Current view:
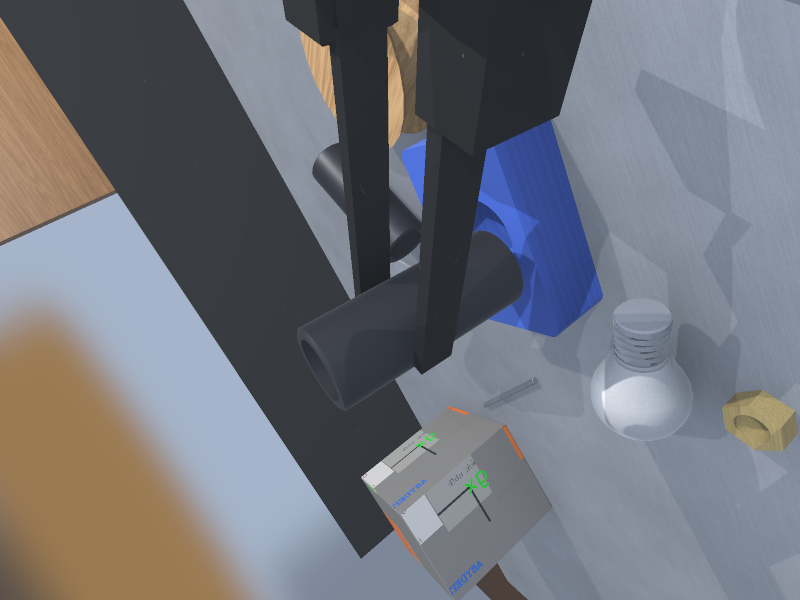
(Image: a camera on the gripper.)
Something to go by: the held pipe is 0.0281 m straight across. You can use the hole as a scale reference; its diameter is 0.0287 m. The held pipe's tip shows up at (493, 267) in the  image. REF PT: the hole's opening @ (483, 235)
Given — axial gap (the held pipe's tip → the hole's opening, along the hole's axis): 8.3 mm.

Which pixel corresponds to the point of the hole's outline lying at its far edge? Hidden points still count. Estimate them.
(467, 247)

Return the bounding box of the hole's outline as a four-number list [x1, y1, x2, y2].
[457, 199, 512, 269]

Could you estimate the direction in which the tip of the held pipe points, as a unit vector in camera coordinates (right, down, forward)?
[0.81, -0.46, 0.37]

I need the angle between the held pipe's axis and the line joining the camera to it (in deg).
57°

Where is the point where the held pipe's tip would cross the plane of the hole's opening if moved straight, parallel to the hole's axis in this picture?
(509, 256)

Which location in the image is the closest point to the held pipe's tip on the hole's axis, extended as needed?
(467, 246)

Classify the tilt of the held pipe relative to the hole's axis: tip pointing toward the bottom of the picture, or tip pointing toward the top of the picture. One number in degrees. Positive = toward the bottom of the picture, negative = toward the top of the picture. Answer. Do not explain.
4

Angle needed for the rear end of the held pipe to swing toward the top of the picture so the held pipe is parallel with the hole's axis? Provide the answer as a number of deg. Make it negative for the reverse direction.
-4

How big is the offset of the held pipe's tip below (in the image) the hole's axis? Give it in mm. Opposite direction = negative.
11

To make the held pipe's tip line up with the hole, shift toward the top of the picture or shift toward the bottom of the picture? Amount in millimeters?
up, 11 mm

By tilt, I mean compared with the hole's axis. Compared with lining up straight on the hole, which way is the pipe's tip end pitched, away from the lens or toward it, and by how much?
Away from the lens, 2°

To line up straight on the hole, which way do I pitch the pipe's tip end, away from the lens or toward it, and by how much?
Toward the lens, 2°

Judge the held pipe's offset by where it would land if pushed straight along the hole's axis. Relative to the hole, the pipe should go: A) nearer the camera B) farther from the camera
B

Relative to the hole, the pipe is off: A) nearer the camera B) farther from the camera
A
